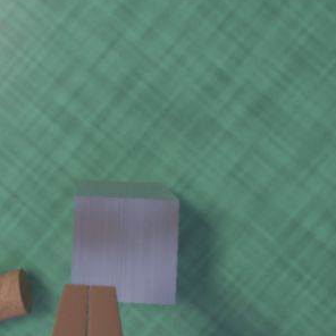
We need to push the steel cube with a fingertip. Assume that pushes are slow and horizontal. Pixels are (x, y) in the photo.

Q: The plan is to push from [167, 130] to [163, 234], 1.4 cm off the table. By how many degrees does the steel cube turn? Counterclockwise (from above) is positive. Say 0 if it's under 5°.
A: -27
